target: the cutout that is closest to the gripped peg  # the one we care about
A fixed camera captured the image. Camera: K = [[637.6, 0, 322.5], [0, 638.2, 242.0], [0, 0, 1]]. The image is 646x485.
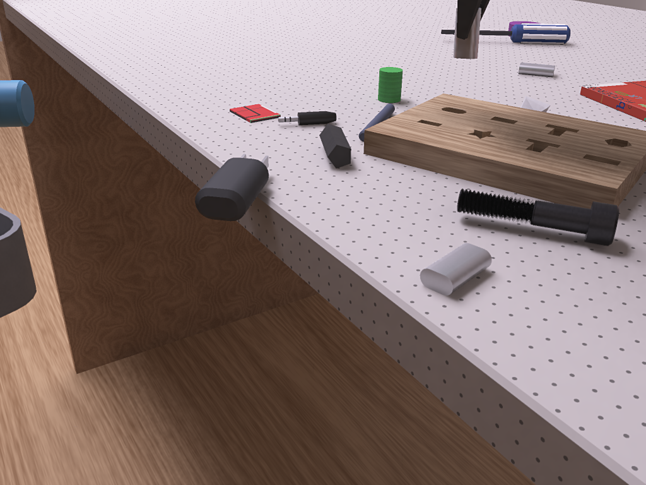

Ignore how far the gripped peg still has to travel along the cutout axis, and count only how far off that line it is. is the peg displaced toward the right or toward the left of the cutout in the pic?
toward the right
